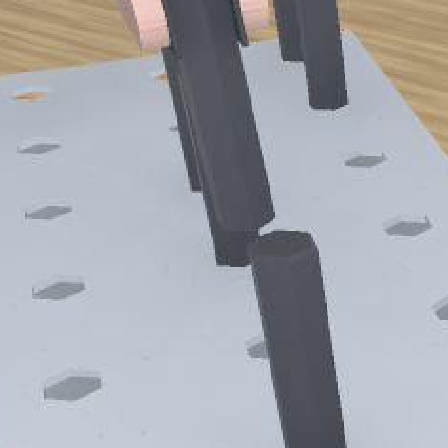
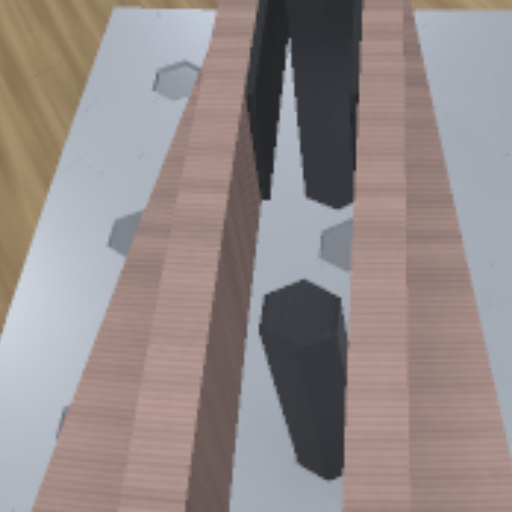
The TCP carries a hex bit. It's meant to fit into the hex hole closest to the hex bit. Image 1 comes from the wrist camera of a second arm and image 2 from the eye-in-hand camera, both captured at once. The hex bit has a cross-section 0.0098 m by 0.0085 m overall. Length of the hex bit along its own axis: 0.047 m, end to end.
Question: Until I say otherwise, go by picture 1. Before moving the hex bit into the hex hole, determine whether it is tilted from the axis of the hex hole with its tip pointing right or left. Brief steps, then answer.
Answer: Tip at (247, 221)
30 mm back along its center line: (202, 30)
If it were straight, that would be at (211, 29)
The difference has a component of 9.2 px left
At about 6.99 px/mm, that's 9.2 / 6.99 = 1.3 mm
Its upper end leans asin(1.3 / 30) = 2° that way, so its tip points right
Answer: right
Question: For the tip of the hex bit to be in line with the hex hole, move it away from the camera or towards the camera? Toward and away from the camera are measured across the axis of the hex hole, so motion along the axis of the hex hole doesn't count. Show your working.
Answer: Picture 1: tip at (247, 221), hex hole at (273, 344)
Picture 2: tip at (336, 184), hex hole at (350, 244)
Let g be the gap along the axis, d the offset away from picture 1's camera, and s the offset to the right in picture 1
s ≈ -0.6 mm
In picture 1 it looks 20.0 mm out along the axis: 0.86 g + 0.51 d = 20.0
In picture 2 it looks 8.4 mm out along the axis: 0.59 g - 0.77 d + 0.23 s = 8.4
Solving: g = 20.5 mm, d = 4.6 mm
Answer: towards
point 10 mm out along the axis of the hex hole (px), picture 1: (264, 292)
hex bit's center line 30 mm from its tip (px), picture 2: (325, 25)
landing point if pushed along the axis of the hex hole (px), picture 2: (349, 269)
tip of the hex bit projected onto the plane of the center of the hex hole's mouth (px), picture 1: (267, 331)
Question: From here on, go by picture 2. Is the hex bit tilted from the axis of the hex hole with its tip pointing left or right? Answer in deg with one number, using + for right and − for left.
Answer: -2
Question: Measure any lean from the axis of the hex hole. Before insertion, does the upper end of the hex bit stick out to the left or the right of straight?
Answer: right
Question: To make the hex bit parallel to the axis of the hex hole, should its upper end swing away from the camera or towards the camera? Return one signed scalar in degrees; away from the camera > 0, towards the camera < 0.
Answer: 1
